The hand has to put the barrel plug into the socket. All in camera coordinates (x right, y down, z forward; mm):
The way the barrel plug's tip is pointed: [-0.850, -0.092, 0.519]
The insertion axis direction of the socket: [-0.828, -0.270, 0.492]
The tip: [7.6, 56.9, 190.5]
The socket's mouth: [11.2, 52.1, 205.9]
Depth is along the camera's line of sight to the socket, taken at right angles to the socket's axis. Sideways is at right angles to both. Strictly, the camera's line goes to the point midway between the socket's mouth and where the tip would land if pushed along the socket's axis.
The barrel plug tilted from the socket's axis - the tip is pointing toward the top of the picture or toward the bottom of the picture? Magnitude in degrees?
9° down
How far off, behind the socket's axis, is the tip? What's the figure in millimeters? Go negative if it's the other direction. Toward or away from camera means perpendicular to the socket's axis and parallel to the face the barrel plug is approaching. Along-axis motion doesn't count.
-12.4
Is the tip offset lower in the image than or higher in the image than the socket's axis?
Lower
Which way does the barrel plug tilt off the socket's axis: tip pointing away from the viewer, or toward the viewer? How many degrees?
5° away
